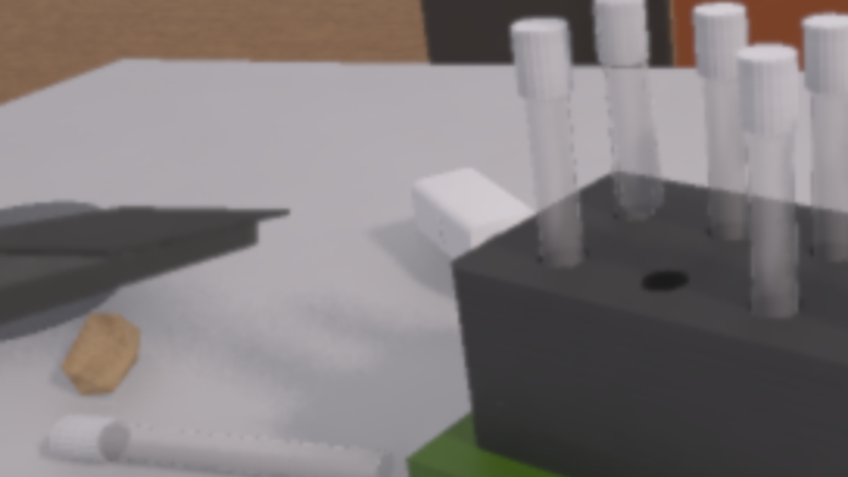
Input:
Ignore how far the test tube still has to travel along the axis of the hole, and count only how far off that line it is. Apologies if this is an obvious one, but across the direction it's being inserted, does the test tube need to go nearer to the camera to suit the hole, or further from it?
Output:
nearer
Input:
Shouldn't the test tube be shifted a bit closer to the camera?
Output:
Yes
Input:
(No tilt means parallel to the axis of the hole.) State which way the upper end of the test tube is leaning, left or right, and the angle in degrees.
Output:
Left, 3.0 degrees
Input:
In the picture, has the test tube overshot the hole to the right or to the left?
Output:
It has overshot to the left.
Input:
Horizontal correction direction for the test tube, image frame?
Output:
right
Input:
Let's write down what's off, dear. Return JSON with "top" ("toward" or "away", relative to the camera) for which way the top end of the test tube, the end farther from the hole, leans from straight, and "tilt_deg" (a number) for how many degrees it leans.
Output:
{"top": "toward", "tilt_deg": 3.4}
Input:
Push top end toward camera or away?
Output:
away
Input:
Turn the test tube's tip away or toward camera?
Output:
toward
